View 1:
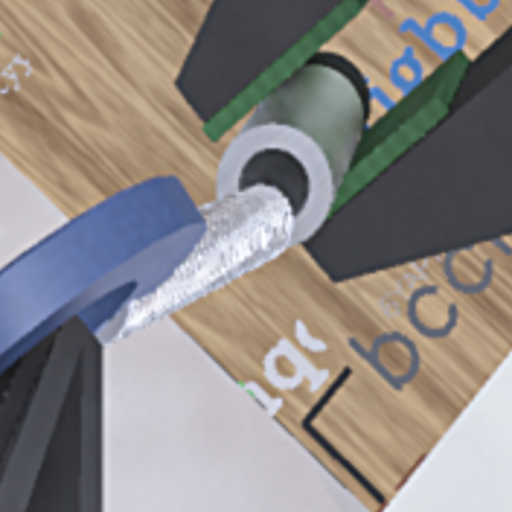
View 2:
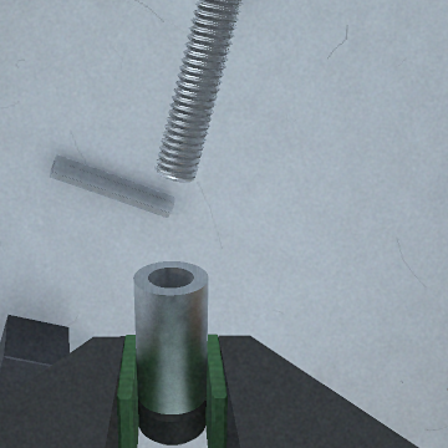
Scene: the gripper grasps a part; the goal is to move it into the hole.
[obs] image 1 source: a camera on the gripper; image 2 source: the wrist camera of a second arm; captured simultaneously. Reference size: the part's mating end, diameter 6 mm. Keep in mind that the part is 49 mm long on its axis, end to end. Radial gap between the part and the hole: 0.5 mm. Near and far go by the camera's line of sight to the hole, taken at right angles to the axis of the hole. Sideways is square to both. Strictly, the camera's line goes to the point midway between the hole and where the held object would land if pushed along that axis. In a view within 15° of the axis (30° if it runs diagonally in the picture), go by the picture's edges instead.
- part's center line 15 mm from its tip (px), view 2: (202,66)

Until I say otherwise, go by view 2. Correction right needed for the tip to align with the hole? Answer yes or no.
no
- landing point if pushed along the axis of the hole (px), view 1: (301,152)
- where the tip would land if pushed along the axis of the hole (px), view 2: (175,290)
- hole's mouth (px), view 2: (171,277)
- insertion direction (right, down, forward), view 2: [0.01, 0.88, 0.47]

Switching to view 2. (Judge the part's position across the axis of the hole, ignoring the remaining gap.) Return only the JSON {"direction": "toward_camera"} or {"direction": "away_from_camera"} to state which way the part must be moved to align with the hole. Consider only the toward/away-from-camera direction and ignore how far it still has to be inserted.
{"direction": "away_from_camera"}
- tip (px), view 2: (174,174)
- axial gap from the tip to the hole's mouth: 18.0 mm
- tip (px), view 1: (262,221)

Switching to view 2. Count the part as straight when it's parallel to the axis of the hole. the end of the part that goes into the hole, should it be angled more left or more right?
right
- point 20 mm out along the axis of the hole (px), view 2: (169,151)

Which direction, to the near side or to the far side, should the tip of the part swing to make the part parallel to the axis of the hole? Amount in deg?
0.6° to the far side
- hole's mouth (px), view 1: (274,186)
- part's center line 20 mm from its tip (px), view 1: (158,269)
